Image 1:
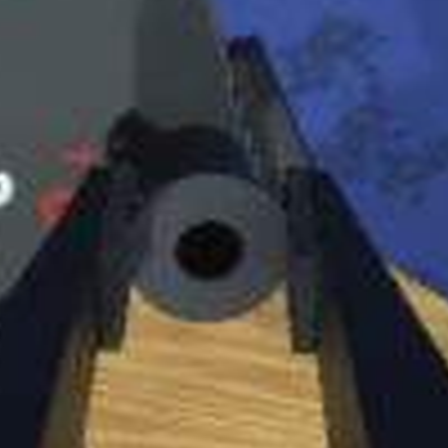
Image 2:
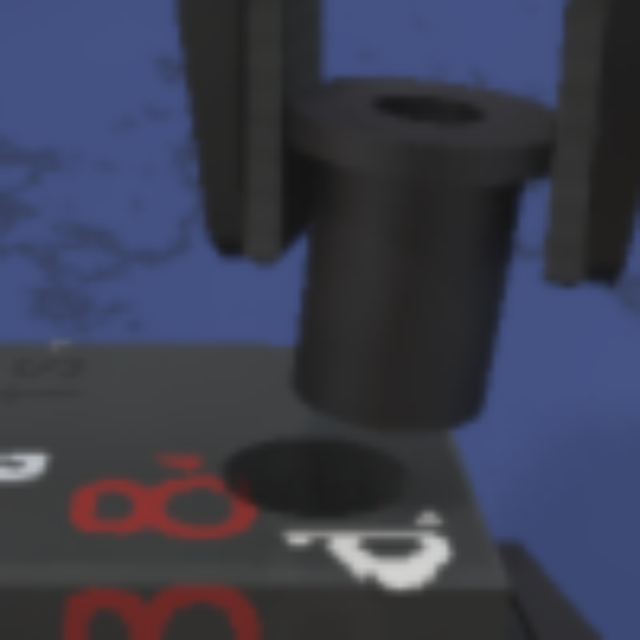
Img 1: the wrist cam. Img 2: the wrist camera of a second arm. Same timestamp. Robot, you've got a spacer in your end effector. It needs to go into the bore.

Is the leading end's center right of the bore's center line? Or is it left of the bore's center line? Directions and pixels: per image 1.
right

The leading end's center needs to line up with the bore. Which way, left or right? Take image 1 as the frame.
left
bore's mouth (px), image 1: [157, 153]
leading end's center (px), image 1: [195, 174]
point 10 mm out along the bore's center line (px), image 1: [155, 190]
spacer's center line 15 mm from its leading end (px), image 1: [207, 238]
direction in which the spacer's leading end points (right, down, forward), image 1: [-0.08, -0.41, 0.91]
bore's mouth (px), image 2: [315, 475]
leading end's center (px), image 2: [387, 391]
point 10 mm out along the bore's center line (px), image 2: [321, 328]
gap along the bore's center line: 6.3 mm
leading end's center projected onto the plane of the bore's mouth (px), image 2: [381, 483]
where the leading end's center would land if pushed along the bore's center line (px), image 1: [195, 151]

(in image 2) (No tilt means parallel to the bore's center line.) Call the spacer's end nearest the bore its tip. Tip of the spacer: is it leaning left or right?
Left.
